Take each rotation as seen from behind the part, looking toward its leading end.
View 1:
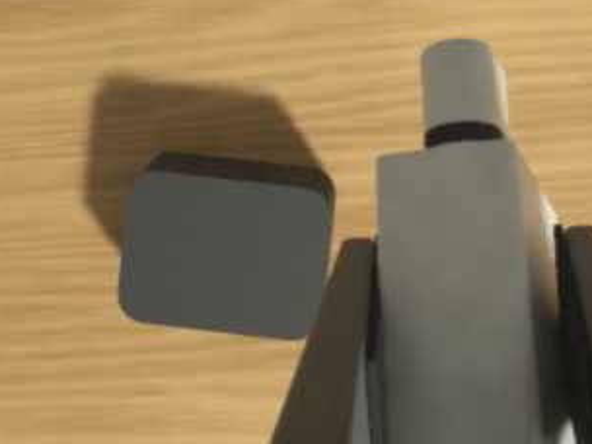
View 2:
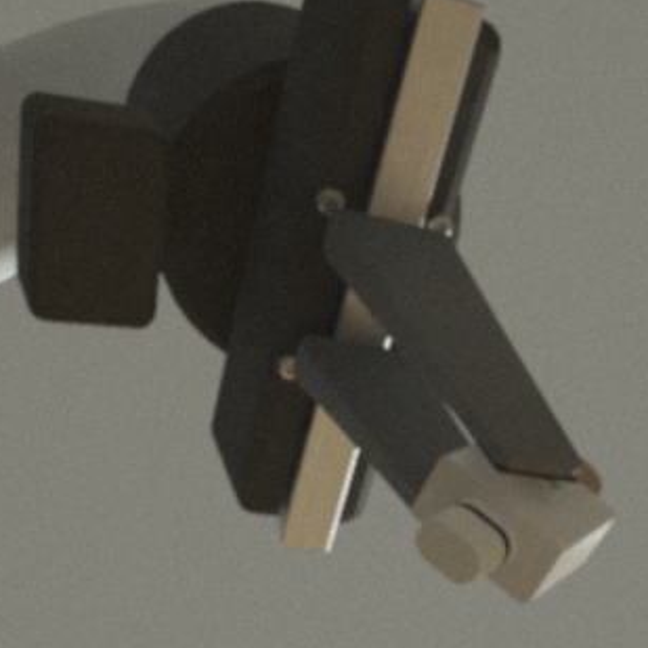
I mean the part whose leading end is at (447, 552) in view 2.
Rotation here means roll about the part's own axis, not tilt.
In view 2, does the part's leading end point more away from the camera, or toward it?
Toward
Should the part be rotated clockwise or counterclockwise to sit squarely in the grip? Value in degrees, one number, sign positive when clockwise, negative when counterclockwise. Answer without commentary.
11
